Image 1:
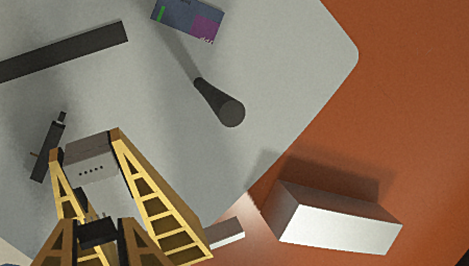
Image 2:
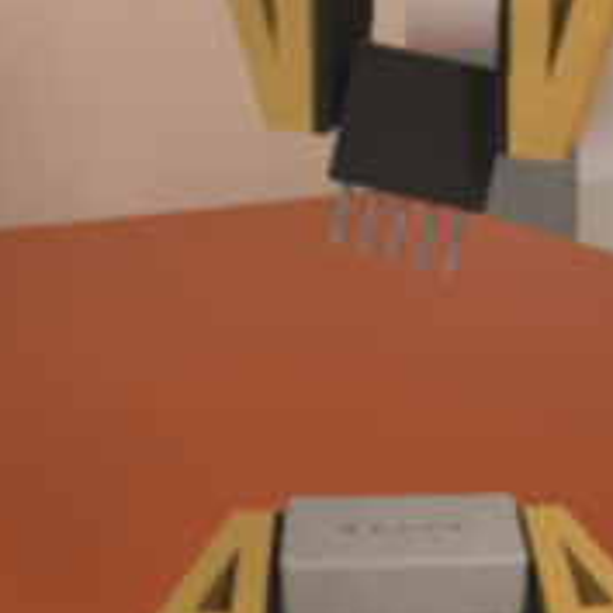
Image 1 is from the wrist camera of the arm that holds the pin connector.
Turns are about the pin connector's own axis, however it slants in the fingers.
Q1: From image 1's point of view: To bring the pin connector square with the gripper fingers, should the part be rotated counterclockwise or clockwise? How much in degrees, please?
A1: Clockwise, 14°
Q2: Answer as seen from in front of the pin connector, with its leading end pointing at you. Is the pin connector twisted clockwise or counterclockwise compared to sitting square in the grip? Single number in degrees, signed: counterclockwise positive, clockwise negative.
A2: -14
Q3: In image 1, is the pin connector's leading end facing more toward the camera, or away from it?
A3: Away
